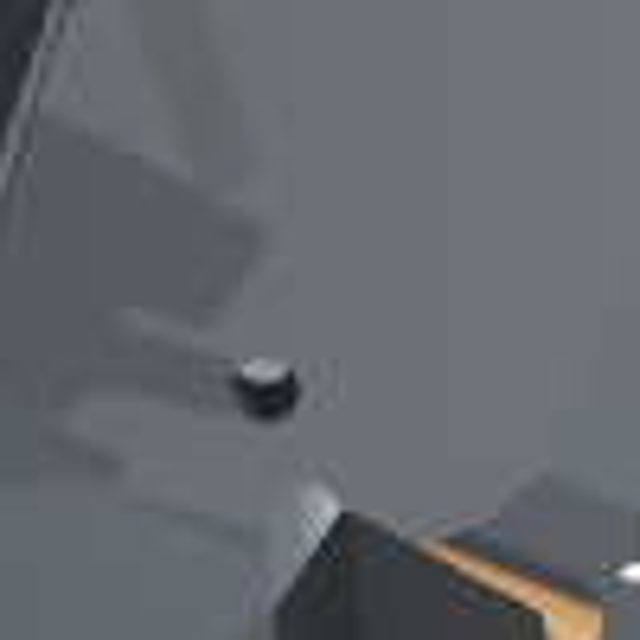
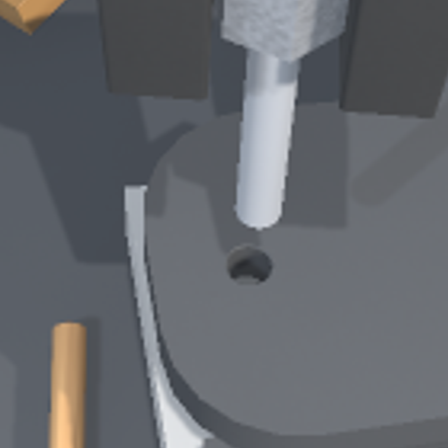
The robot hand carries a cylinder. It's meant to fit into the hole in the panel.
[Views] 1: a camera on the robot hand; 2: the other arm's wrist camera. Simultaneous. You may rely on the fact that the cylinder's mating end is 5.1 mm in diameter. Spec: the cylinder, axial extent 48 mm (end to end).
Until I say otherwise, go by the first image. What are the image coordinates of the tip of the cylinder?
(305,512)
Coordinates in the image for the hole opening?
(263,391)
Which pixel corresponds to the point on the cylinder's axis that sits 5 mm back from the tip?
(305,545)
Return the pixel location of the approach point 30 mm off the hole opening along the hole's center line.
(265,583)
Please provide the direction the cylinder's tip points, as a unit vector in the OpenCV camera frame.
[-0.05, -0.45, 0.89]
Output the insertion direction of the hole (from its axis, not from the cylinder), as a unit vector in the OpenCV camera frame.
[-0.06, -0.46, 0.89]
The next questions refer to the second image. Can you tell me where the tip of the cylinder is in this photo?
(258,211)
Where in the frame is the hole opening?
(249,264)
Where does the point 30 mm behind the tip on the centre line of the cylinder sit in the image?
(276,33)
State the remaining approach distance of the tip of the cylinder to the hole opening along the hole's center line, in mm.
17.1 mm
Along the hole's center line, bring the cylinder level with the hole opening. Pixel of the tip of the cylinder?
(250,288)
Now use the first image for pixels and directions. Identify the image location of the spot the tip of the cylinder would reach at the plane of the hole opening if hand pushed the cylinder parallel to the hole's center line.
(301,408)
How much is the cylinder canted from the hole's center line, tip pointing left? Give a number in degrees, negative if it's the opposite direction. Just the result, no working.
-1
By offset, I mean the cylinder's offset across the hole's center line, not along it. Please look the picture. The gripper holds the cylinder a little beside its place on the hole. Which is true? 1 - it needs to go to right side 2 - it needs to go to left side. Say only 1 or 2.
2
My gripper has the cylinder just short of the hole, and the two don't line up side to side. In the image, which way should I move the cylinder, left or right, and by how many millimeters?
Left, 2.9 mm
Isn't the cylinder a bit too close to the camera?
No
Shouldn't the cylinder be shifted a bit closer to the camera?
Yes
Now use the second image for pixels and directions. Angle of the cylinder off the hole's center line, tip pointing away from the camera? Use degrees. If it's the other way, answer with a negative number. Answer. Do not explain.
-1
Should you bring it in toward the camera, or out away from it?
Out away from it
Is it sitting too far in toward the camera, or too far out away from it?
Too far in toward the camera
